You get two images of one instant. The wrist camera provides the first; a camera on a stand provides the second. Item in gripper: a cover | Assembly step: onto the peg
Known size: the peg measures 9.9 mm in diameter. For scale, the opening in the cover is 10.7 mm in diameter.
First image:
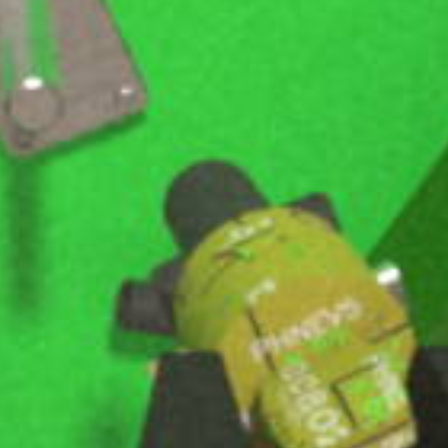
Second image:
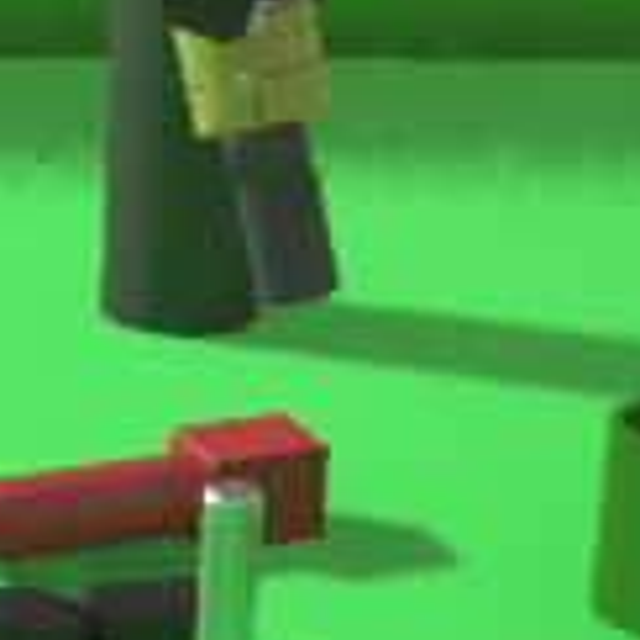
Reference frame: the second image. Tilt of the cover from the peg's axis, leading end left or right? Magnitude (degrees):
right, 15°

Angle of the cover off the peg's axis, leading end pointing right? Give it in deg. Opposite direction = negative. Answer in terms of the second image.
15

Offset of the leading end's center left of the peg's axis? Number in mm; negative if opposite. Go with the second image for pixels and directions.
-9.5

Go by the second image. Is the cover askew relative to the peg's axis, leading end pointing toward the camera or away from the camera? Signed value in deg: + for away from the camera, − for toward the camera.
-8

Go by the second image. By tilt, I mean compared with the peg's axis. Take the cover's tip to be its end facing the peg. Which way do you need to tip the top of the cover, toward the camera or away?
toward

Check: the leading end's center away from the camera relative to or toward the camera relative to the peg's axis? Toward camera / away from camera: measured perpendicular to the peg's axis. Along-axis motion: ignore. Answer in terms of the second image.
away

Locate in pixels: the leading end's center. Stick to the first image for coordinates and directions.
[209, 204]

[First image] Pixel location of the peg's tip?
[34, 107]

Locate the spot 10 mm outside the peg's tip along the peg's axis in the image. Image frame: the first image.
[37, 142]

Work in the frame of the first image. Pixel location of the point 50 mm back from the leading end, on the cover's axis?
[317, 379]

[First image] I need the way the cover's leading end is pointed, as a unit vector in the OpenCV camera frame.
[-0.01, -0.41, 0.91]

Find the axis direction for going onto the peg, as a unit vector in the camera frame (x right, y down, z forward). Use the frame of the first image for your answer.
[0.00, -0.66, 0.75]

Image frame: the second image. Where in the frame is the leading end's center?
[300, 296]

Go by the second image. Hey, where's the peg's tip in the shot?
[233, 490]

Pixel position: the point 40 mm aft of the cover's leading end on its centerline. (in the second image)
[253, 65]

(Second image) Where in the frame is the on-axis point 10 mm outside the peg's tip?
[236, 435]

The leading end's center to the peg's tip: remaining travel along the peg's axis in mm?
27.1 mm

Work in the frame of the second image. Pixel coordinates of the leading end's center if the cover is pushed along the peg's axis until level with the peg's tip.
[291, 443]

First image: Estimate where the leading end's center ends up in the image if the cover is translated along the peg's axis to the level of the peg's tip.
[180, 104]
